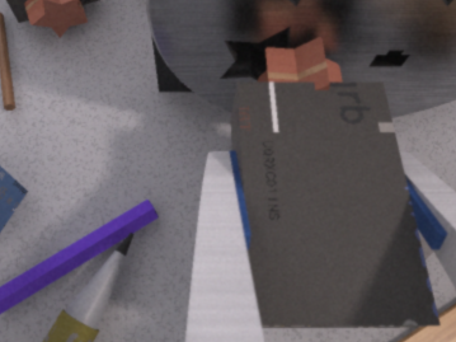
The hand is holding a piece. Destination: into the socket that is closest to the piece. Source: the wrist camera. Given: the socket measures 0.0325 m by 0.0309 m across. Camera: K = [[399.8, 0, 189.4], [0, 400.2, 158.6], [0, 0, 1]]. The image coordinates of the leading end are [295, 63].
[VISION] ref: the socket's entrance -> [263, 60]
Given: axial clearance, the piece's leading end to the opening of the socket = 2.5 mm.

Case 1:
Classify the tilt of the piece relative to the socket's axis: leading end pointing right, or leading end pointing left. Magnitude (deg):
0°

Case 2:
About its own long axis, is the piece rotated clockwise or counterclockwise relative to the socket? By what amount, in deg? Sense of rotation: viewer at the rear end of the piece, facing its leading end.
0°

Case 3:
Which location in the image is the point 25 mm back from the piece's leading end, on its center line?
[304, 126]

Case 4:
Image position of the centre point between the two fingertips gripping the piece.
[305, 157]

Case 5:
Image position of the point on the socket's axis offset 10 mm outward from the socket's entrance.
[265, 84]

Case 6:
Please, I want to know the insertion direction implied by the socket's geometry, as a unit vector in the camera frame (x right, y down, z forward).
[0.00, -0.91, 0.41]

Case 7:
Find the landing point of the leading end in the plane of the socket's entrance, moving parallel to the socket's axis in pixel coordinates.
[295, 57]
